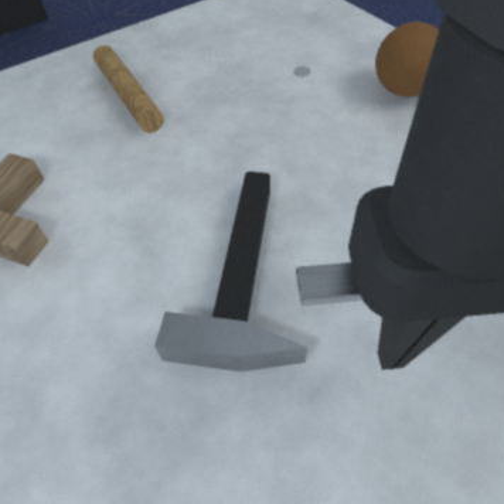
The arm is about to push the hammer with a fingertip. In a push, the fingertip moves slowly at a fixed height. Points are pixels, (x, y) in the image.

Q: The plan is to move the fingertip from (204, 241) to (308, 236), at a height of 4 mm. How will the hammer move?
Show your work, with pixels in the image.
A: In the image, it goes mostly right.
The center of mass is at (222, 333). Projected to the push's height, it's at (223, 338).
The push's line passes above the center of mass.
Pushing right, above the center of mass, turns it clockwise.
Answer: It slides, and turns clockwise by about 35° (seen from above).
